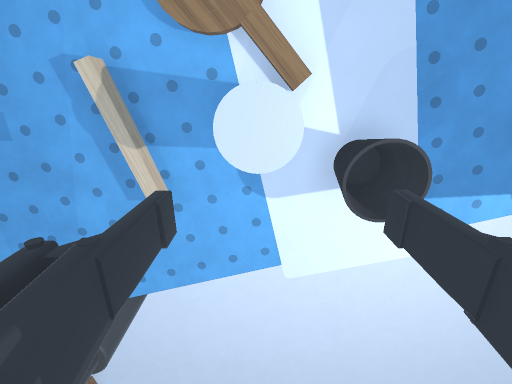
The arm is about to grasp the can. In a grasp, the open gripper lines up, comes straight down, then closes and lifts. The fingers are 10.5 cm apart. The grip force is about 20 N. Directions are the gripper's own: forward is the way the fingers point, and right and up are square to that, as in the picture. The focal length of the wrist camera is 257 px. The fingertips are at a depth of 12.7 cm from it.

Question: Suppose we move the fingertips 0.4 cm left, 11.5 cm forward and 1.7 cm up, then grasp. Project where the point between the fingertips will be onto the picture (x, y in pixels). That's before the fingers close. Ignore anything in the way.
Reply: (266, 140)

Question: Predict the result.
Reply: It's held firmly, and lifts cleanly.
